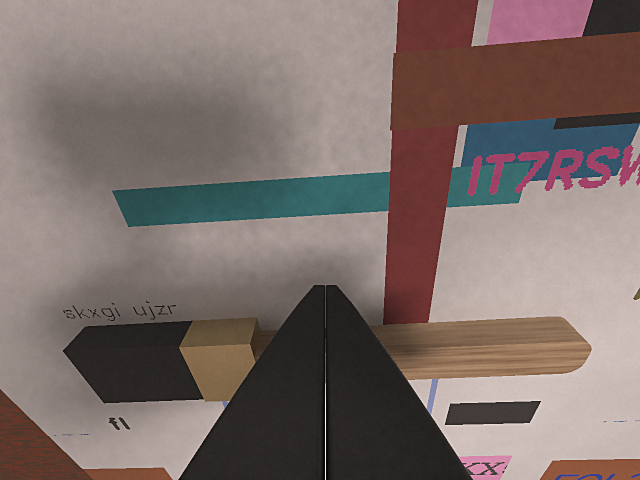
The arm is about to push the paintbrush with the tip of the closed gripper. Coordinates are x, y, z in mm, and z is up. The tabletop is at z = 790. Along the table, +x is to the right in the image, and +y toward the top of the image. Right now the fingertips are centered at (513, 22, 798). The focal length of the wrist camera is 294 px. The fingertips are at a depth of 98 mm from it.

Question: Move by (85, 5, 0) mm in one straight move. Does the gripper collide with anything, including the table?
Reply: No.

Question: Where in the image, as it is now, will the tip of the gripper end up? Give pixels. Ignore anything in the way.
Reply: (589, 283)
